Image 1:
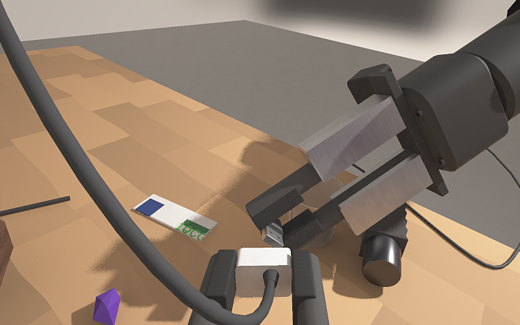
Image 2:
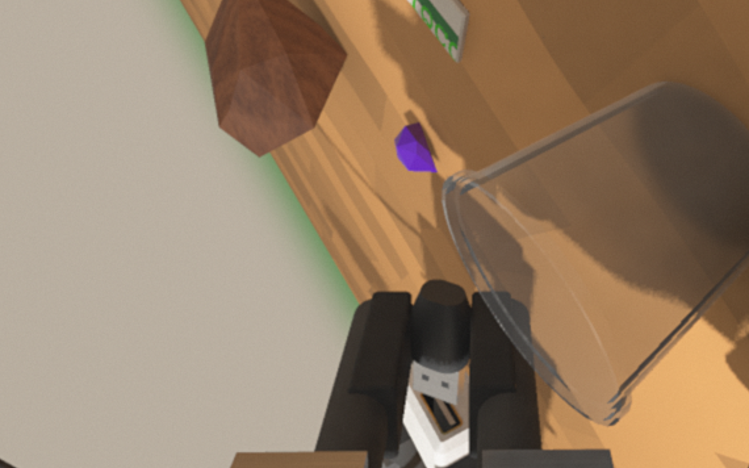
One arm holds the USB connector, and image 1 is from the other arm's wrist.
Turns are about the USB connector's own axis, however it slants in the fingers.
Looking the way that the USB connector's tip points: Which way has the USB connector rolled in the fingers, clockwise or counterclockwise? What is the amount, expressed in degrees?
clockwise, 21°
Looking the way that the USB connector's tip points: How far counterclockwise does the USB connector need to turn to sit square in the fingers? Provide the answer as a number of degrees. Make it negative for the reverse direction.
21
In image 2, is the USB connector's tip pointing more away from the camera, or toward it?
away
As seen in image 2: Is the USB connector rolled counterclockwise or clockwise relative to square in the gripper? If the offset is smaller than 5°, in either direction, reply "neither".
clockwise
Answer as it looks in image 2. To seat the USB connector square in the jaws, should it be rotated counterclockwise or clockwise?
counterclockwise
